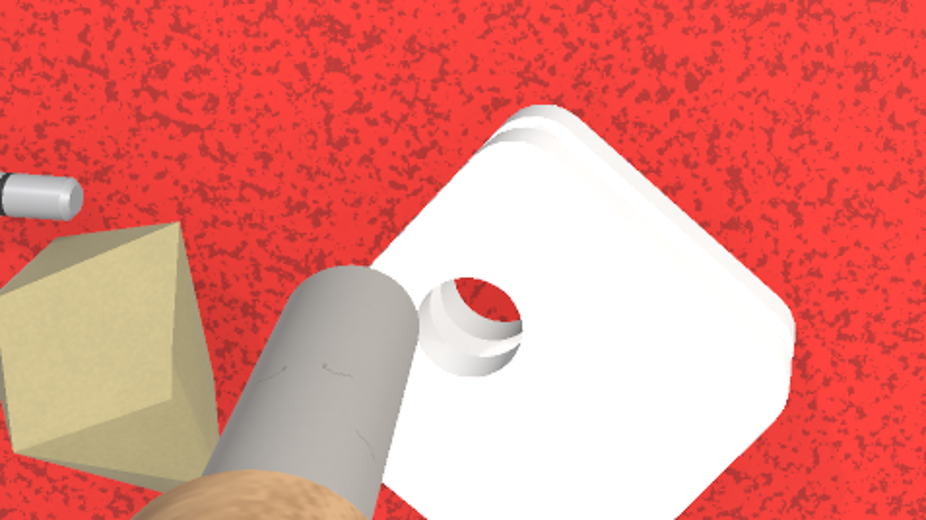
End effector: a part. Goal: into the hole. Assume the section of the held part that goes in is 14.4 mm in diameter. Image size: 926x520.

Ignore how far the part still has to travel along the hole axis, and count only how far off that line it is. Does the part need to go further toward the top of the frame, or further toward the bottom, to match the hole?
Further toward the bottom
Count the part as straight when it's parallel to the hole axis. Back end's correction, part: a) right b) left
b
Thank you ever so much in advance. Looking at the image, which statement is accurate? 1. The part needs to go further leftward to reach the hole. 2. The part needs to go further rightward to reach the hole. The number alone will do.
2
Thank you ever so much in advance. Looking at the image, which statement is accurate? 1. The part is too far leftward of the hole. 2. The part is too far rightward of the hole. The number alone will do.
1
